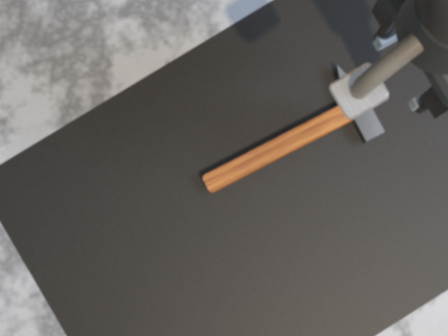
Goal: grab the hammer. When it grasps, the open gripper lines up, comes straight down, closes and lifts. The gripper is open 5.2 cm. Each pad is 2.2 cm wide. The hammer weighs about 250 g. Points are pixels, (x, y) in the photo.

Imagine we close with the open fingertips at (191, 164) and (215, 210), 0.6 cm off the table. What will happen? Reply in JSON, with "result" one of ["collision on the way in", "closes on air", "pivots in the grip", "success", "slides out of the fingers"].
{"result": "pivots in the grip"}
